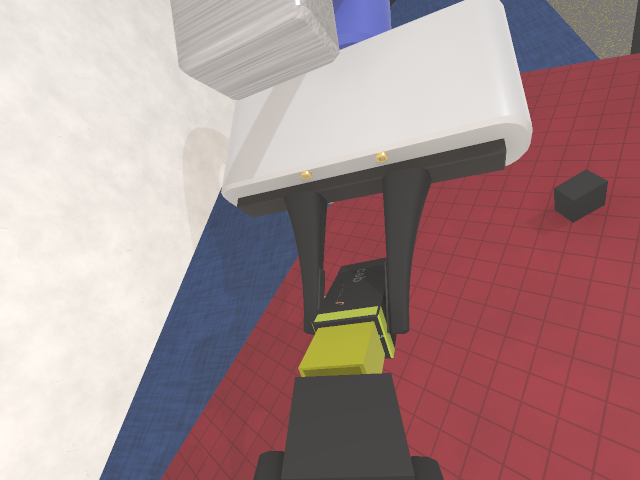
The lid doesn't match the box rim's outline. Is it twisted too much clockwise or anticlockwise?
clockwise
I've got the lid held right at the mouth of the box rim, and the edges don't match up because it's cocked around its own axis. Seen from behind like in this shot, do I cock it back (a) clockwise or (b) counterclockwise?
b
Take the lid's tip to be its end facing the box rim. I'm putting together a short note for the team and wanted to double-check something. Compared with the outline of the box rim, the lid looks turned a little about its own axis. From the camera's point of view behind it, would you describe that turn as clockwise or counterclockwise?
Clockwise
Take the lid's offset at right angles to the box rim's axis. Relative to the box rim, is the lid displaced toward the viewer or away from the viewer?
Toward the viewer
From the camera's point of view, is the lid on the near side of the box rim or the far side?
The near side.
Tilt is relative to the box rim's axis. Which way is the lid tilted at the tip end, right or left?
Left
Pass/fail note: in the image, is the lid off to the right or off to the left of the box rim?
Off to the right
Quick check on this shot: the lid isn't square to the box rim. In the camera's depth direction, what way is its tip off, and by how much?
Away from the camera, 4°
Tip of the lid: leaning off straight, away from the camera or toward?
Away
